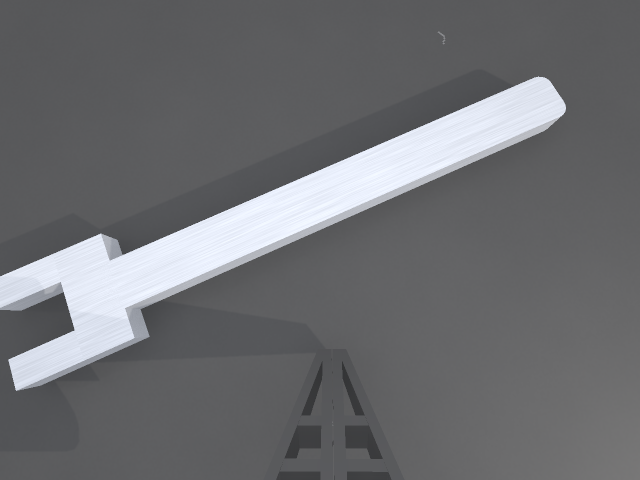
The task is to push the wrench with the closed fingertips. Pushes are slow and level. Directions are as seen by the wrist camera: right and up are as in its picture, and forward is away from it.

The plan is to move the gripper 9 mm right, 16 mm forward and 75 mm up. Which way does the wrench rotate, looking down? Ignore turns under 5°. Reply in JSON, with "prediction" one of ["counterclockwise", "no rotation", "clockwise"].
{"prediction": "counterclockwise"}

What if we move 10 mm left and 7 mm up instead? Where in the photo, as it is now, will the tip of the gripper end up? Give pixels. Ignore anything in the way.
[292, 326]
